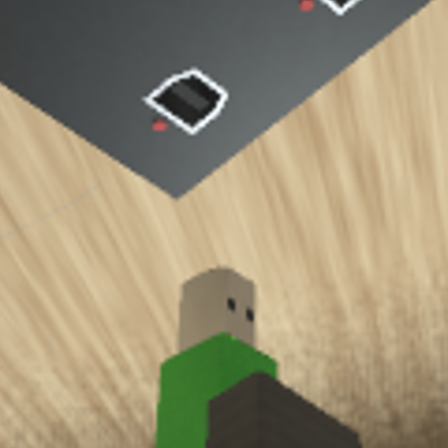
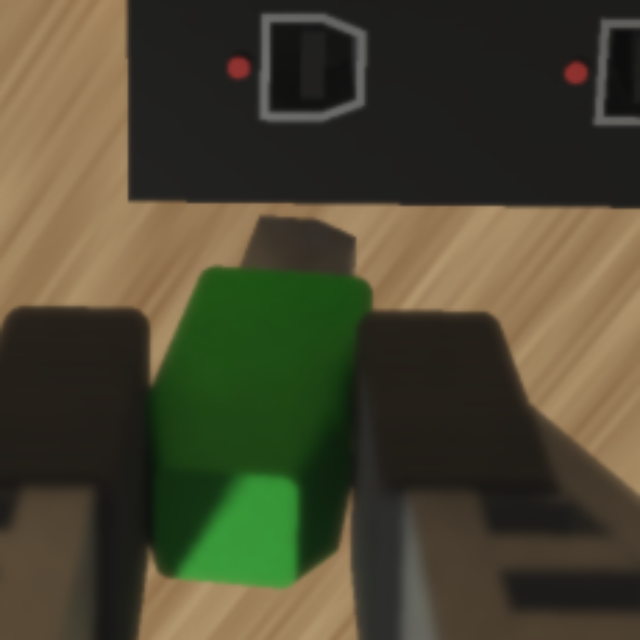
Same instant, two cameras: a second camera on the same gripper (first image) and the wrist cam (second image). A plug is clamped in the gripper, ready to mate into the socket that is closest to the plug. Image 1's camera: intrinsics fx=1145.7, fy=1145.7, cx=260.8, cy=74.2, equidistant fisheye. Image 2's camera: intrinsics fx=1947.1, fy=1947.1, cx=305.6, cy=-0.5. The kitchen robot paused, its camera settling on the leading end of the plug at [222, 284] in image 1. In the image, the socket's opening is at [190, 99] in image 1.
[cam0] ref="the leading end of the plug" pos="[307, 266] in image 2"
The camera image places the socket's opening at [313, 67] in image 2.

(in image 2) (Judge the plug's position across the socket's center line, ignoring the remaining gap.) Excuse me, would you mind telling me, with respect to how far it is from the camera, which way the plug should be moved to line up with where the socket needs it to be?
Nearer the camera
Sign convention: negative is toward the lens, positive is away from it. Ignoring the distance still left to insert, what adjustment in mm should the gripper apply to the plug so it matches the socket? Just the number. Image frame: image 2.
-4.8
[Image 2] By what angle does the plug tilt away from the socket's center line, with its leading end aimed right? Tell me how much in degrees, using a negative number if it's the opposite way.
9
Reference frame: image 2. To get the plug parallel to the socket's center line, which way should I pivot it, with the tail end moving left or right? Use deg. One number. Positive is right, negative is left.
9
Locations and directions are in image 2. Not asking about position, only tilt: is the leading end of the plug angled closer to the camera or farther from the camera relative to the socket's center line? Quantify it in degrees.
0°
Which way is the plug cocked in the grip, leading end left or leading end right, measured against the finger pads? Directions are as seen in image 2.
right
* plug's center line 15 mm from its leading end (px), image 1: [218, 382]
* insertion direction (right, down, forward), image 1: [-0.09, -0.62, 0.78]
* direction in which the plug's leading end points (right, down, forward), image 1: [0.01, -0.70, 0.71]
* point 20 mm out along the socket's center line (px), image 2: [318, 143]
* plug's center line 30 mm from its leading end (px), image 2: [243, 469]
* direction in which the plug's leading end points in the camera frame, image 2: [0.13, -0.28, 0.95]
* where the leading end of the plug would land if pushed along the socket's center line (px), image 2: [300, 118]
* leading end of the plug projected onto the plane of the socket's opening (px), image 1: [208, 119]
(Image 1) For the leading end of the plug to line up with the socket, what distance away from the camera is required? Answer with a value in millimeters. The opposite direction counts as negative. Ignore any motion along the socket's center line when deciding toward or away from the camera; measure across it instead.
-4.3
